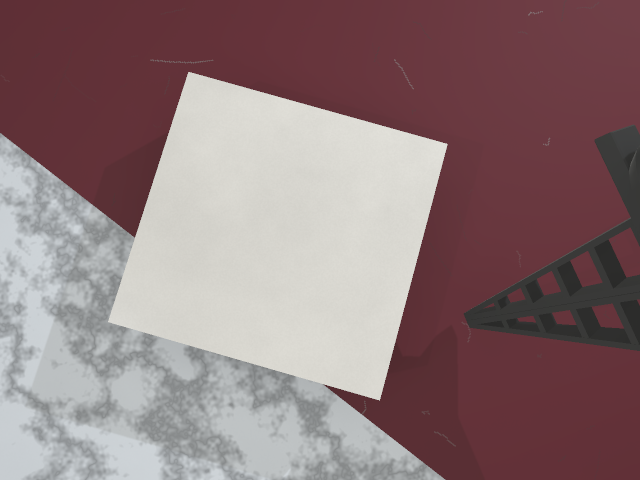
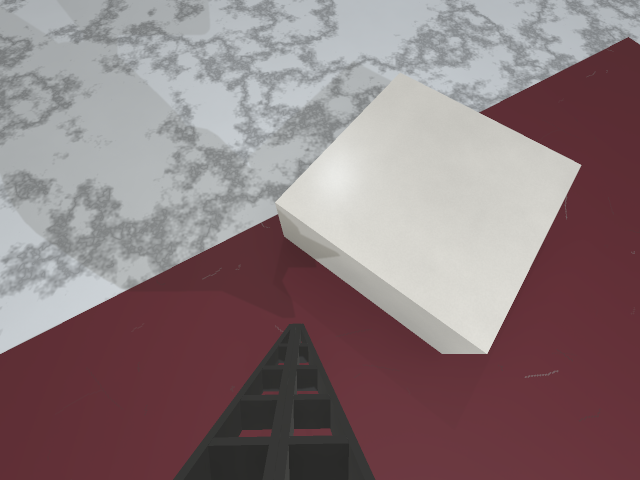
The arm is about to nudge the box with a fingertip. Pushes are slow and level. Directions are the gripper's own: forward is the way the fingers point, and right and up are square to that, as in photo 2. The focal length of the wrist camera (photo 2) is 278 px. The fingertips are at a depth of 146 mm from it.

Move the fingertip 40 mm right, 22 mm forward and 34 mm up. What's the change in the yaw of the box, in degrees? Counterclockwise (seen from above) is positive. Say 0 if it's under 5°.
0
